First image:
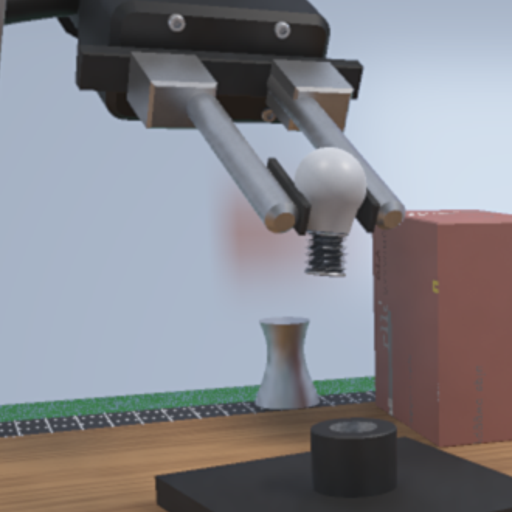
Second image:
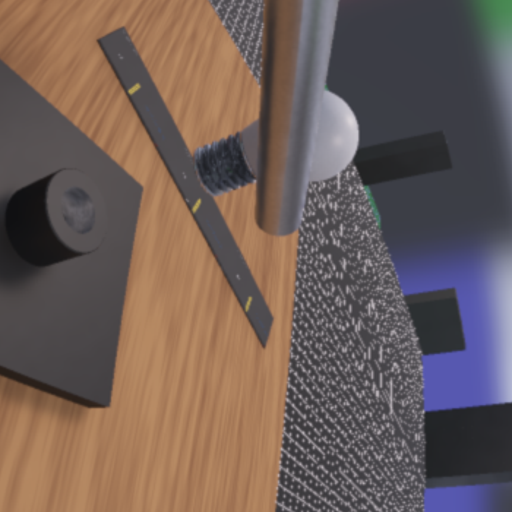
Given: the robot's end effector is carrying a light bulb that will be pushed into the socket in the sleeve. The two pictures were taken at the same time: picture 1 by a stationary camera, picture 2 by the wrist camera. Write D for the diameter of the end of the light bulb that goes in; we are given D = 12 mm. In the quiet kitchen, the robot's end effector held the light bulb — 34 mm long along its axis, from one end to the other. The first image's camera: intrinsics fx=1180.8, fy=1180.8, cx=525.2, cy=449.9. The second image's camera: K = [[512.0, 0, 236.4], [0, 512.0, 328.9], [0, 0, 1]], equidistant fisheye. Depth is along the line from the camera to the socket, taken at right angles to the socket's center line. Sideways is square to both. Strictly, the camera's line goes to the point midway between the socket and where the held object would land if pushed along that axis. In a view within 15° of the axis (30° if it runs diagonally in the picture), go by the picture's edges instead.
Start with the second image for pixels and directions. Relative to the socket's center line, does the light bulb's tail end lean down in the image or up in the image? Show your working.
Leading end at (205, 172)
30 mm back along its center line: (334, 126)
If it were straight, that would be at (336, 136)
The difference has a component of 9.6 px up in the image
At about 4.92 px/mm, that's 9.6 / 4.92 = 2.0 mm
Its tail end leans asin(2.0 / 30) = 4° that way, so its leading end points down in the image
Answer: Up
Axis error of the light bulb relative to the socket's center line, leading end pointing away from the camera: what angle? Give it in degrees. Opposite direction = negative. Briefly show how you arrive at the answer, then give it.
Leading end at (205, 172)
30 mm back along its center line: (334, 126)
If it were straight, that would be at (336, 136)
The difference has a component of 2.1 px farther from the camera
At about 0.96 px/mm, that's 2.1 / 0.96 = 2.2 mm
Its tail end leans asin(2.2 / 30) = 4° that way, so its leading end points closer to the camera
Answer: -4
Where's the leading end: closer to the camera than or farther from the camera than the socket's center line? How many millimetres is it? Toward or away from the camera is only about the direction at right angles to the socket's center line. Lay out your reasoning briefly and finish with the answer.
The second image: leading end at (205, 172), socket at (78, 209)
The first image: leading end at (325, 274), socket at (353, 426)
Let g be the gap along the axis, d the offset away from the second image's camera, and s the offset downward in the second image
s ≈ 1.5 mm
In the second image it looks 28.6 mm out along the axis: 0.76 g + 0.65 d = 28.6
In the first image it looks -6.7 mm across the axis (right is positive): 0.96 d - 0.28 s = -6.7
Solving: g = 43.2 mm, d = -6.5 mm
Answer: 6.5 mm closer
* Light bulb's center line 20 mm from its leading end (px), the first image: (329, 201)
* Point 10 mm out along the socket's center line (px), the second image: (105, 199)
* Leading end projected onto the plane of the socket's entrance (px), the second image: (65, 220)
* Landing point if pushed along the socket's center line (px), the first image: (329, 427)
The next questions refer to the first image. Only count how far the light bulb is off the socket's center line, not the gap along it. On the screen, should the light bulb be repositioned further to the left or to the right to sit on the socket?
It should be repositioned further to the right.
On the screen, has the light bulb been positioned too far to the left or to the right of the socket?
It has been positioned too far to the left.
